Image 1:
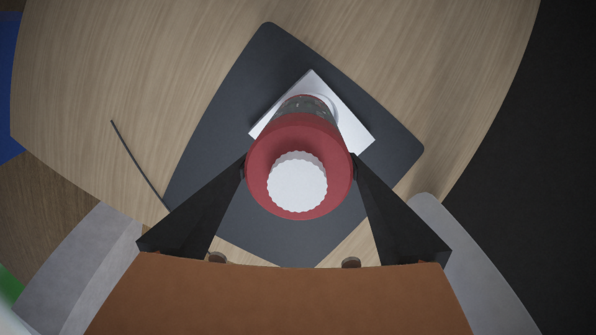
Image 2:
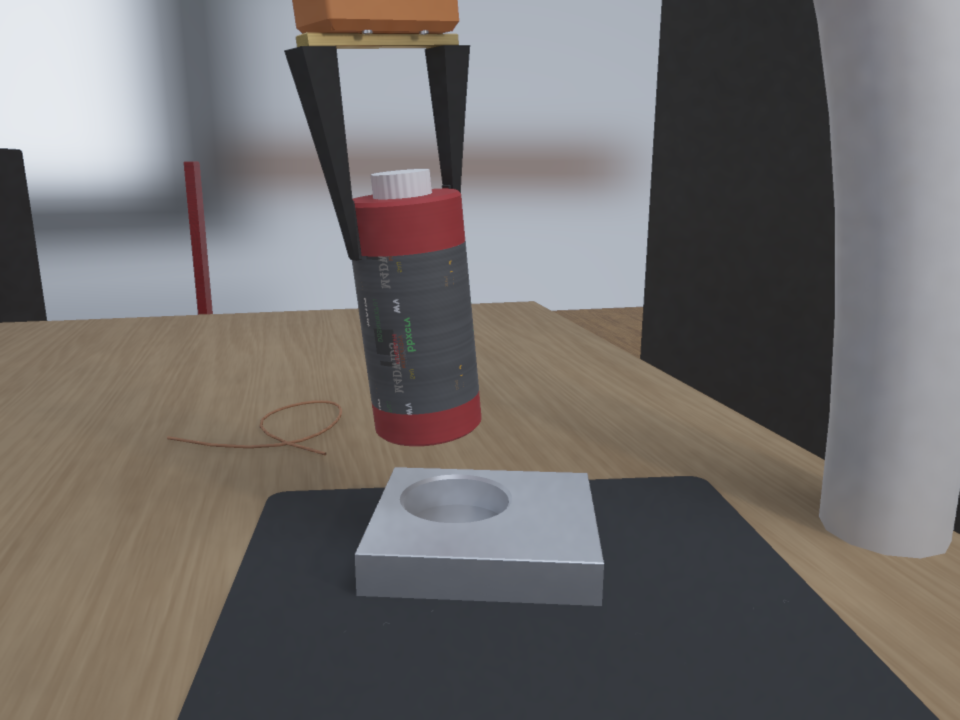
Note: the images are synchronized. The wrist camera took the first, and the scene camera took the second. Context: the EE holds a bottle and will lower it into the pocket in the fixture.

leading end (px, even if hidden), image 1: (303, 122)
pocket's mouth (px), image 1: (312, 118)
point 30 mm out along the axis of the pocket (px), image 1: (315, 124)
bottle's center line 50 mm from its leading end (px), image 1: (302, 135)
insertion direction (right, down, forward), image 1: [-0.06, -0.41, 0.91]
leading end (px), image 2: (428, 425)
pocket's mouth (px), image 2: (456, 497)
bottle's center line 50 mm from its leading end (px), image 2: (419, 342)
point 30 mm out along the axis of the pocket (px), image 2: (455, 450)
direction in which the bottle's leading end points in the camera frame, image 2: [0.08, 0.95, 0.31]
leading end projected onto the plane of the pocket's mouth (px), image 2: (430, 500)
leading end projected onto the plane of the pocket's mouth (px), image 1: (300, 113)
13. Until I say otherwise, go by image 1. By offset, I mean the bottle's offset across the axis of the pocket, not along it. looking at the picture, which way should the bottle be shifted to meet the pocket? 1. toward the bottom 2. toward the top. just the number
1
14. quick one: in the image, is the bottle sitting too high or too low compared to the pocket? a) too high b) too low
a
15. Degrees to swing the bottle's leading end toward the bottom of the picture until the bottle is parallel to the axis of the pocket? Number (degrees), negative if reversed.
-1
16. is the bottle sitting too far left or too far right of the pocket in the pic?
too far left
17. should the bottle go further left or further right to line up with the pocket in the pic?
further right
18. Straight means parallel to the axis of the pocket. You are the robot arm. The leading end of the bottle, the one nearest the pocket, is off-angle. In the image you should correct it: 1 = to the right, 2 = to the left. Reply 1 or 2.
2
